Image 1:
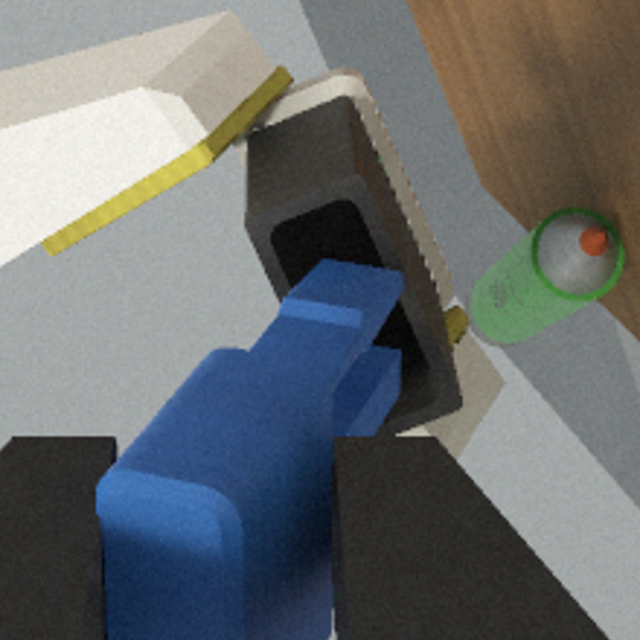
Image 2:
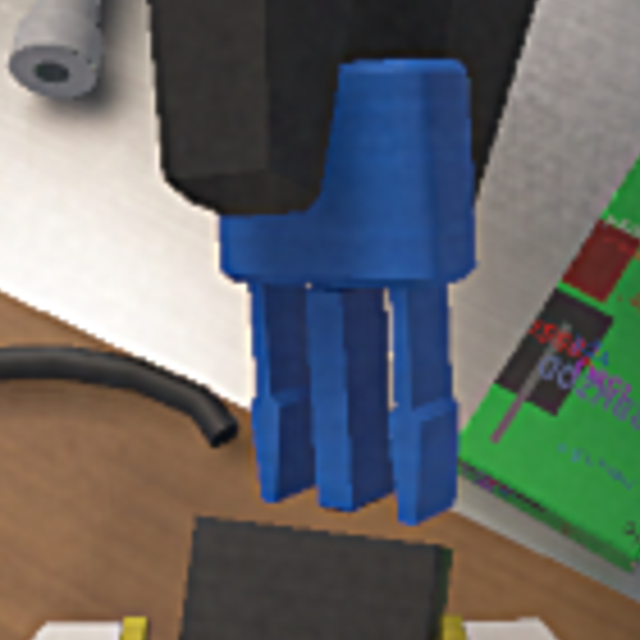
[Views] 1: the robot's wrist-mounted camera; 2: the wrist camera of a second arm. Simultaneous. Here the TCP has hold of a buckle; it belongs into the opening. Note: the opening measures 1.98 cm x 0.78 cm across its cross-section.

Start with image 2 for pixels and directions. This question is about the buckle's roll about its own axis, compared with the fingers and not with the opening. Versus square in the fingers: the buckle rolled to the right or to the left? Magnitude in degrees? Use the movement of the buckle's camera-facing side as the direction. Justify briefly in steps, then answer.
Across its leading end, its midline runs from [283, 491] to [437, 515]
Square in the fingers, that would run from [283, 491] to [436, 515]
So it's rolled about 1° to the right
So: 1° right
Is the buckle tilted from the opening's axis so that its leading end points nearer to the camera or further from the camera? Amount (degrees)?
19° further
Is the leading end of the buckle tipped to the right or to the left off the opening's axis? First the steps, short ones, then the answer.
Leading end at [357, 502]
30 mm back along its center line: [339, 169]
If it were straight, that would be at [394, 184]
The difference has a component of 55.7 px to the left
At about 11.11 px/mm, that's 55.7 / 11.11 = 5.0 mm
Its tail end leans asin(5.0 / 30) = 10° that way, so its leading end points to the right
So: right
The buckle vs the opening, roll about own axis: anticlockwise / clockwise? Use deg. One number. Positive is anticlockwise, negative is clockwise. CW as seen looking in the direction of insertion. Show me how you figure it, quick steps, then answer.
Across its leading end, its midline runs from [283, 491] to [437, 515]
Matched to the opening, that would run from [266, 501] to [450, 503]
So it's rolled about 23° clockwise
So: -23
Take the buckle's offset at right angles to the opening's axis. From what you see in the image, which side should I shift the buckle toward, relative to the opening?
The left
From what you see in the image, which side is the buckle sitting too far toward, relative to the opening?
The right
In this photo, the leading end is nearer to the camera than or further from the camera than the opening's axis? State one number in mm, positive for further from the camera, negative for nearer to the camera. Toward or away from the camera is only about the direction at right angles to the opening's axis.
-1.2
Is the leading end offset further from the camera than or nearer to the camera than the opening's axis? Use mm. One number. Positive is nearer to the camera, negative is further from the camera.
1.2
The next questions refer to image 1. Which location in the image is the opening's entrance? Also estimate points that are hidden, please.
[355, 315]
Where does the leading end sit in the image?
[361, 361]
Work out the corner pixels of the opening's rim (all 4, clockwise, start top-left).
[264, 229], [352, 193], [444, 399], [357, 434]
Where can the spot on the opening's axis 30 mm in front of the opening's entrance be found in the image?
[377, 505]
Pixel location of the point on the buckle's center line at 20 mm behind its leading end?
[273, 490]
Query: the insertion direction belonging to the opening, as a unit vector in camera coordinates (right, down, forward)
[0.00, -0.20, 0.98]
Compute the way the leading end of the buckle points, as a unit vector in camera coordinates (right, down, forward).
[0.36, -0.23, 0.90]
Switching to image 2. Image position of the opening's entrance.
[326, 532]
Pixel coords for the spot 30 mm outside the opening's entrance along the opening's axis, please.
[365, 214]
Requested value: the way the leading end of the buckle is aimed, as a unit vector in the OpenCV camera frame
[0.07, 0.97, 0.25]
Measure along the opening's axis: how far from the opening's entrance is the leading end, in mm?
3.0 mm
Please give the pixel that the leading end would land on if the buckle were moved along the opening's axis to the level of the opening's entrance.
[353, 535]
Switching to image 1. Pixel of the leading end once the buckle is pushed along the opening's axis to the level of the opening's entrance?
[359, 345]
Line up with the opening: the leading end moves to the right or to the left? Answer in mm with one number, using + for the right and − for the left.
-0.1
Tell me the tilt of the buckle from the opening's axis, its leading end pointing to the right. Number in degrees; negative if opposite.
22
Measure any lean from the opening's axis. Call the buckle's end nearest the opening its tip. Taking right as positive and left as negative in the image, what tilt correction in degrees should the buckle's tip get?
-22°
